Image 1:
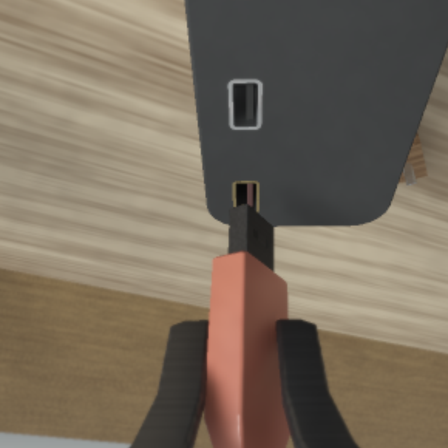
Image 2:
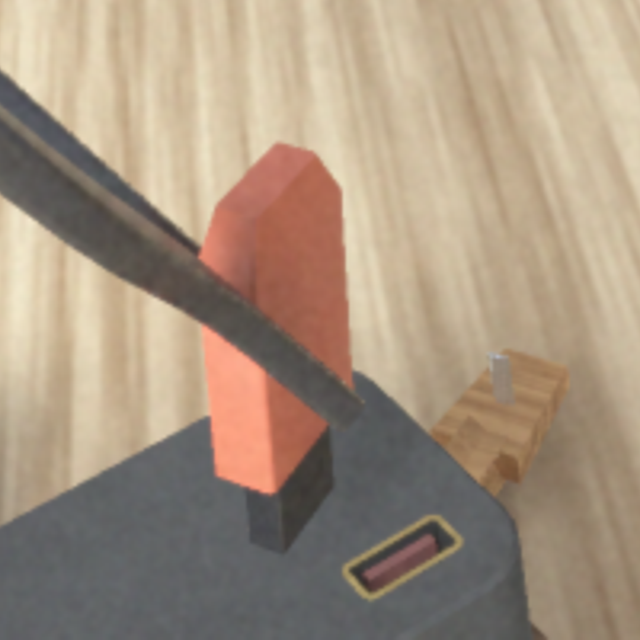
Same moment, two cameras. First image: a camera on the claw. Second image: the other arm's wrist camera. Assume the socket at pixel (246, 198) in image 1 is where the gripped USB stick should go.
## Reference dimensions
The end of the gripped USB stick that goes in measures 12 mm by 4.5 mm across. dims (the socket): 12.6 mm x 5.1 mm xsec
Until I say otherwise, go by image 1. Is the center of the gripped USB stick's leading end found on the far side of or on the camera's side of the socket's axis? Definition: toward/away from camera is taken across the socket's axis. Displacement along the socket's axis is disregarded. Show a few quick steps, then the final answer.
Image 1: leading end at [252, 217], socket at [246, 198]
Image 2: leading end at [292, 515], socket at [402, 556]
Let g be the gap along the axis, d the offset away from image 1's camera, and s the offset to the right in image 1
s ≈ 1.4 mm
In image 1 it looks 4.2 mm out along the axis: 0.82 g + 0.58 d = 4.2
In image 2 it looks -11.5 mm across the axis (right is positive): 0.89 d - 0.46 s = -11.5
Solving: g = 13.7 mm, d = -12.2 mm
Final answer: Camera's side
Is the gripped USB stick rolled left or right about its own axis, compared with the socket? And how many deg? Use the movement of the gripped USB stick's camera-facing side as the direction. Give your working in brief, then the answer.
Across its leading end, its midline runs from [243, 219] to [261, 215]
Matched to the socket, that would run from [242, 217] to [262, 217]
So it's rolled about 29° left
Final answer: Left, 29°
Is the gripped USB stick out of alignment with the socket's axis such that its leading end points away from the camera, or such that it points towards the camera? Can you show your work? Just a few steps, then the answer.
If it were straight, the gripped USB stick would be seen about 57° from end-on
It's seen about 62° from end-on
Its back end leans 62 - 57 = 5° away from the camera, so its leading end points towards the camera
Final answer: Towards
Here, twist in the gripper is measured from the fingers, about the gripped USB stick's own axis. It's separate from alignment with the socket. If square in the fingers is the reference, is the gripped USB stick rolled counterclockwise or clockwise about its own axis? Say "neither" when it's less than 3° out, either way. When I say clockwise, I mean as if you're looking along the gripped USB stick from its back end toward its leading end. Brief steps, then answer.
Across its leading end, its midline runs from [243, 219] to [261, 215]
Square in the fingers, that would run from [242, 217] to [262, 217]
So it's rolled about 29° counterclockwise
Final answer: Counterclockwise
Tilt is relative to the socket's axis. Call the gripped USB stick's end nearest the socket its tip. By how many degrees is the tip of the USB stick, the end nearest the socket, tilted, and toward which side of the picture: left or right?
2° to the right
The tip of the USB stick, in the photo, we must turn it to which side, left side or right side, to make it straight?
left
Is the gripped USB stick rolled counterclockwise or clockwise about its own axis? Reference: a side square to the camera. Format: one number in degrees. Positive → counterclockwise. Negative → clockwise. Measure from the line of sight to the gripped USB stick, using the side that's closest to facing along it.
+29
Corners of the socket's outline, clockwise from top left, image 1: [235, 183], [256, 182], [256, 211], [236, 212]
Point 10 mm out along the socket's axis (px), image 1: [246, 232]
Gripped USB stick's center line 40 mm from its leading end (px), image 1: [250, 422]
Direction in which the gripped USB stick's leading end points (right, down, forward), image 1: [0.02, -0.82, 0.57]
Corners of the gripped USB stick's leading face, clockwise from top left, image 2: [301, 475], [335, 487], [283, 557], [248, 544]
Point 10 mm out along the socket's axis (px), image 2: [392, 494]
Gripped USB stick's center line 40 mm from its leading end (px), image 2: [270, 228]
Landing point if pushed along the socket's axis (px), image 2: [309, 601]
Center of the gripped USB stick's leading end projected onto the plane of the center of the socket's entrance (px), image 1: [251, 167]
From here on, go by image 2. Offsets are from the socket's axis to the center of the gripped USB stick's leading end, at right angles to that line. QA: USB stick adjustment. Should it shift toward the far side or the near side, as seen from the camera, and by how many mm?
Far side, 4.0 mm
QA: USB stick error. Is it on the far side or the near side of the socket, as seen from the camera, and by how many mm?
Near side, 4.0 mm
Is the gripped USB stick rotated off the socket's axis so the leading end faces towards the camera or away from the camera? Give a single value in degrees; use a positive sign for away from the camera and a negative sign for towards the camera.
-1
